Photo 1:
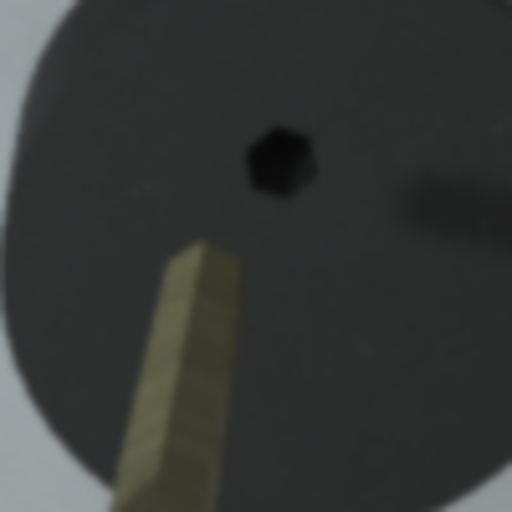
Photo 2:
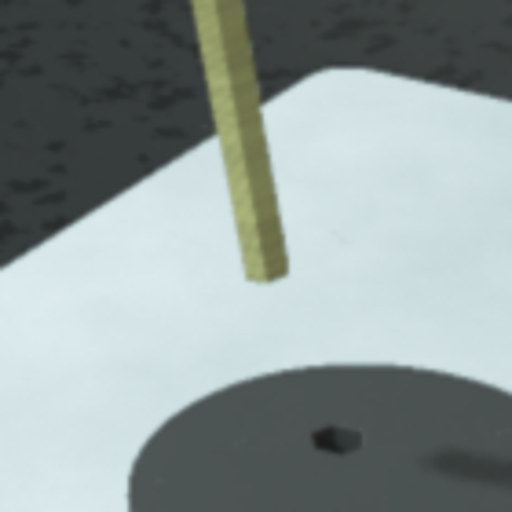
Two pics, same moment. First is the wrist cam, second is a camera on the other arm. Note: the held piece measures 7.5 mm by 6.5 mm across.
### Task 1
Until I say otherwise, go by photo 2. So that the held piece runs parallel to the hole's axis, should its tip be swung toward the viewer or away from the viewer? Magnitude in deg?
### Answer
toward, 1°
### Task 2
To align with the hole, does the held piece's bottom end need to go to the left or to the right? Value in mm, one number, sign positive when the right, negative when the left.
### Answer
10
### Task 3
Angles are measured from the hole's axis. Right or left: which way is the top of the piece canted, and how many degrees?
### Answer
Left, 8 degrees
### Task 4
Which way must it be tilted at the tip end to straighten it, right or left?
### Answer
left
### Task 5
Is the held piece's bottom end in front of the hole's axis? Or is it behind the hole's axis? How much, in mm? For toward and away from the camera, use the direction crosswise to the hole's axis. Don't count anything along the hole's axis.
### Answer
0 mm
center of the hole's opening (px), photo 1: (283, 163)
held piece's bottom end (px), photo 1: (205, 277)
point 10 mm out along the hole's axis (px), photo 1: (294, 196)
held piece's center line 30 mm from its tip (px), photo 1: (172, 459)
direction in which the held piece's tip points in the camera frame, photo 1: [-0.04, -0.20, 0.98]
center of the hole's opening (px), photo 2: (338, 438)
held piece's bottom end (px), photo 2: (267, 272)
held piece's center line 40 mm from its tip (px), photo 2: (222, 26)
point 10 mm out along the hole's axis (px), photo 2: (338, 382)
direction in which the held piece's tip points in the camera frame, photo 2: [0.21, 0.88, 0.42]
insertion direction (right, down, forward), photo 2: [0.06, 0.90, 0.43]
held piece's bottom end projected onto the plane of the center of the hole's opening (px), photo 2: (271, 437)
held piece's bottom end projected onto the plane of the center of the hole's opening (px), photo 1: (189, 168)
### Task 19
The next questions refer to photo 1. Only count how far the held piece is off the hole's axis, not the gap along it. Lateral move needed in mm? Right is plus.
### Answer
10 mm
